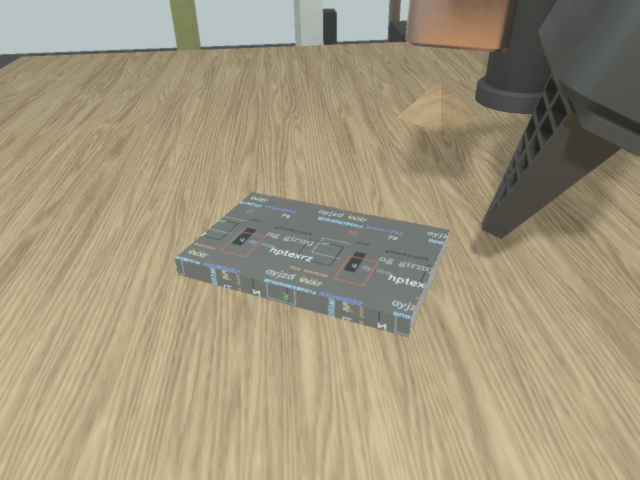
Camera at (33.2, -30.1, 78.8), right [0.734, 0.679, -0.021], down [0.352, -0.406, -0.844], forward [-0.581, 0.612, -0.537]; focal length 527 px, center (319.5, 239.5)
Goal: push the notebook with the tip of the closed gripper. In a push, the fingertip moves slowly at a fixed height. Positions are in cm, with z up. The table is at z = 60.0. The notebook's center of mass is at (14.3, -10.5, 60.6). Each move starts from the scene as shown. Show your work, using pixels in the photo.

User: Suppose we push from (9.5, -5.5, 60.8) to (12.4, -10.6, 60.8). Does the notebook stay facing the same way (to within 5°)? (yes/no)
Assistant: Center of mass: (316, 251)
Path: (315, 196) to (293, 238)
Looking along the push, its line passes 1.8 cm right of the center of mass.
Pushing on the right turns it counterclockwise.
Answer: no

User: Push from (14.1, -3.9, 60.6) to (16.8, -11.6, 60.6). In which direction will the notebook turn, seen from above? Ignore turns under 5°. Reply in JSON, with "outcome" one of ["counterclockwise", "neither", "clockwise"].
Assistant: Center of mass: (316, 251)
Path: (379, 210) to (335, 274)
Looking along the push, its line passes 2.0 cm left of the center of mass.
Pushing on the left turns it clockwise.
Answer: {"outcome": "clockwise"}
